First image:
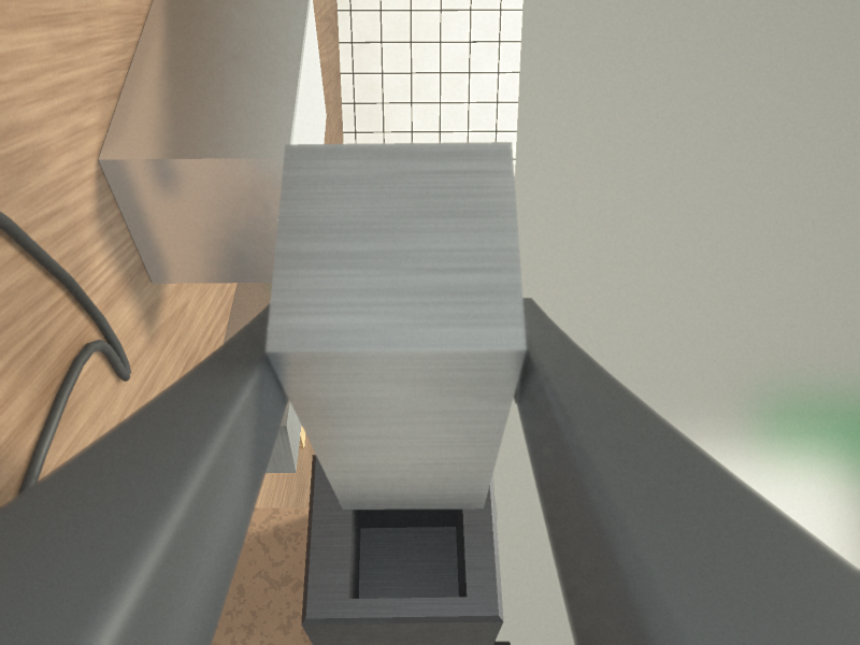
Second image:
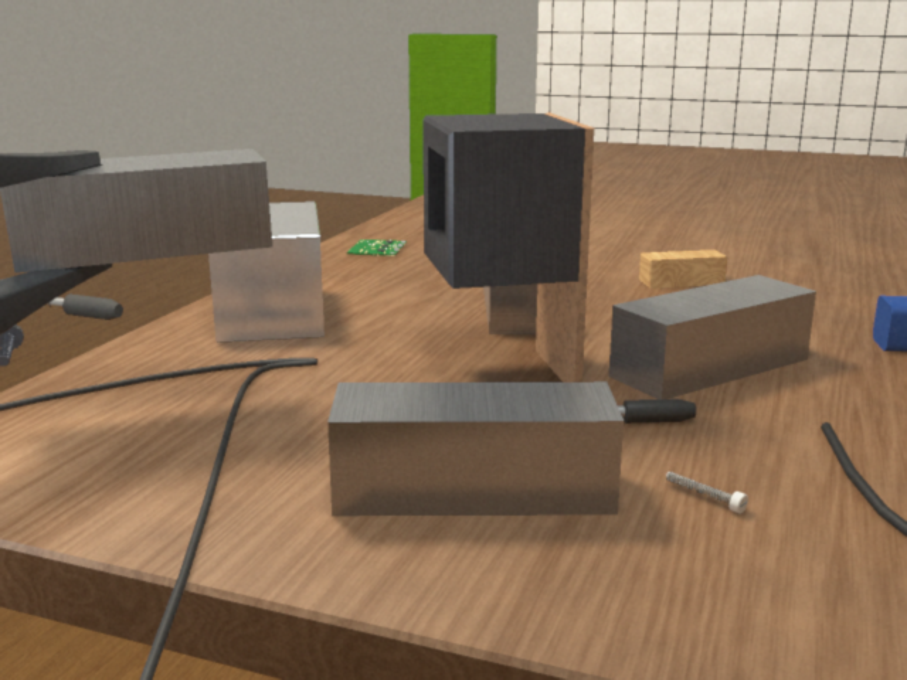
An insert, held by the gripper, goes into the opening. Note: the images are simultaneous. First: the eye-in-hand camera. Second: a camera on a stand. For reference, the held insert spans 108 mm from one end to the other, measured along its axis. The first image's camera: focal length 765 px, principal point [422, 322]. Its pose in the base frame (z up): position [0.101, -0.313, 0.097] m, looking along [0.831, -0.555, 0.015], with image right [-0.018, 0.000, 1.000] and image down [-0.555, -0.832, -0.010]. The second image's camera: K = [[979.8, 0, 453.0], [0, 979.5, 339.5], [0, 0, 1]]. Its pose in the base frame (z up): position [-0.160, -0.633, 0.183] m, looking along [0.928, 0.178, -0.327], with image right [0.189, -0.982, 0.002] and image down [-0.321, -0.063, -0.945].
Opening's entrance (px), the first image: [407, 539]
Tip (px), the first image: [413, 441]
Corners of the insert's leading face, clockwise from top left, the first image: [348, 378], [478, 377], [483, 508], [342, 509]
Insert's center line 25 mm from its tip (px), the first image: [410, 412]
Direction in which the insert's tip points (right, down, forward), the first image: [0.01, 0.44, 0.90]
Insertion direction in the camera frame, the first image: [-0.01, 0.55, 0.84]
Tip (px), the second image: [262, 196]
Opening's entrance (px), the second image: [436, 196]
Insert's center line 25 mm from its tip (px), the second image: [207, 201]
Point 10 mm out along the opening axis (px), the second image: [415, 197]
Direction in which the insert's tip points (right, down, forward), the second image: [0.94, -0.13, 0.31]
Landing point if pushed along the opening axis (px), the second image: [435, 190]
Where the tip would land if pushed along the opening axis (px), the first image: [413, 531]
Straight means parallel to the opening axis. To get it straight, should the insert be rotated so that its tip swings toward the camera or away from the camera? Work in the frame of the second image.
Toward the camera
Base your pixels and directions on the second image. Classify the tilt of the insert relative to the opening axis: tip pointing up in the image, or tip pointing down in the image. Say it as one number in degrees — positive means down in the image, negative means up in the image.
-3
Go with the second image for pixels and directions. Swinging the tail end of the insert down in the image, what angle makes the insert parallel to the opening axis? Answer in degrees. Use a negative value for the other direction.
-3
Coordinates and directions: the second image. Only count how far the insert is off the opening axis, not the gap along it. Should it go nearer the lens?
Yes
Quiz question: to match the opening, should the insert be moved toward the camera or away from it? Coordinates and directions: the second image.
Toward it
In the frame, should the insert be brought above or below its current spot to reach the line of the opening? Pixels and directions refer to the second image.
Below
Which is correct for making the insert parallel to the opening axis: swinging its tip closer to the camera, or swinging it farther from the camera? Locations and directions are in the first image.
Closer
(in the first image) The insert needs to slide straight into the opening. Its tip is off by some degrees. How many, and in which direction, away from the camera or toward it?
7 degrees, away from the camera.
